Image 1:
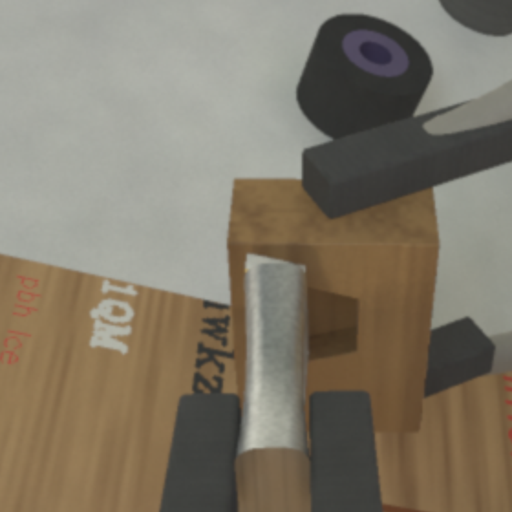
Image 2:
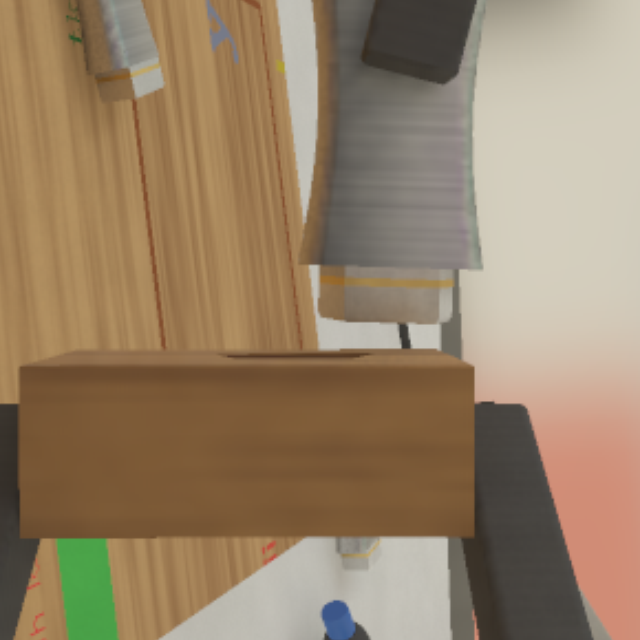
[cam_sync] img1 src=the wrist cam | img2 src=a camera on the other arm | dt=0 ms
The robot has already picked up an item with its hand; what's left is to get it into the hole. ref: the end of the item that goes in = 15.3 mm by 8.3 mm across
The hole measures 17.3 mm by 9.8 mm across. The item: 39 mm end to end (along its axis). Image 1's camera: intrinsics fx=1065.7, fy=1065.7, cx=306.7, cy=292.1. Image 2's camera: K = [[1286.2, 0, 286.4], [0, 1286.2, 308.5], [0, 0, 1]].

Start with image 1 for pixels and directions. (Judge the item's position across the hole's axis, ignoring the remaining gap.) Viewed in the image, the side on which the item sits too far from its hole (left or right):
Left
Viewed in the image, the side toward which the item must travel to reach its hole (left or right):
Right
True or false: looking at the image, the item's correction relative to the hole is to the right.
True
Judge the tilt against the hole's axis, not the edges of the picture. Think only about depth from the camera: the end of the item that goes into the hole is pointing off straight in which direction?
Away from the camera
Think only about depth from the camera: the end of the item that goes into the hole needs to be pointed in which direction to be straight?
Toward the camera
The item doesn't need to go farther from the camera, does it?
Yes, it does.
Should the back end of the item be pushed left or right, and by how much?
Left, 2°
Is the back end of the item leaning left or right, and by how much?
Right, 2°
